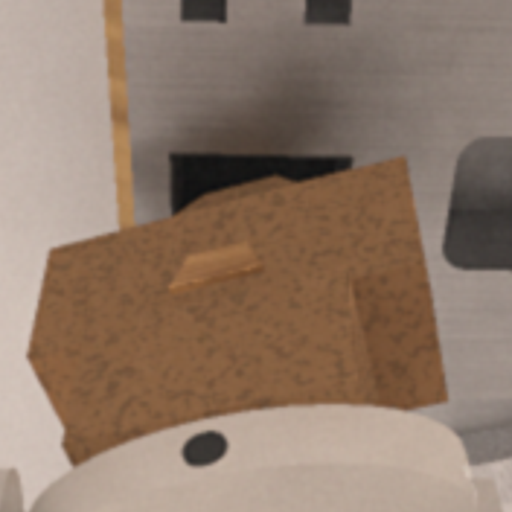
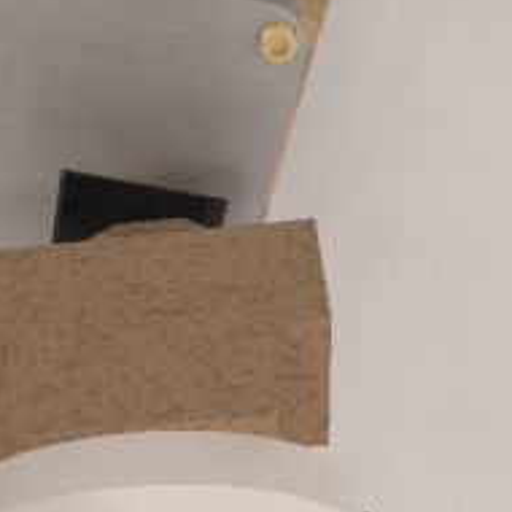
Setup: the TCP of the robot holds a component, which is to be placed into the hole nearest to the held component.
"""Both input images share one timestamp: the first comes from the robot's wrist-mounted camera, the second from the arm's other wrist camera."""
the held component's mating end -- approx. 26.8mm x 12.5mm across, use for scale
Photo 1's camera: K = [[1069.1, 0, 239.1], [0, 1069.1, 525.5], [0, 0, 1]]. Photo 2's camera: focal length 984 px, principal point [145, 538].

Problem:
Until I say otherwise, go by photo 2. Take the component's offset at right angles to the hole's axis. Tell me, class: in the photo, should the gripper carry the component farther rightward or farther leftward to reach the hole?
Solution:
It should carry it farther leftward.

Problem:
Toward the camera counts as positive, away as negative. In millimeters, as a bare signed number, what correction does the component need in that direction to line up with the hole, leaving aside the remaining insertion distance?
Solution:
1.1

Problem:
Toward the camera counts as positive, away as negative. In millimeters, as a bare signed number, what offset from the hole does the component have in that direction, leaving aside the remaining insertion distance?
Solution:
-1.1

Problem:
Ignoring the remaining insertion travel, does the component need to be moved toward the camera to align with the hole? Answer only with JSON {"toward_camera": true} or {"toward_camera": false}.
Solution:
{"toward_camera": true}

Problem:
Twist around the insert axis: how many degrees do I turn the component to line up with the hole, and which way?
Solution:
17°, clockwise
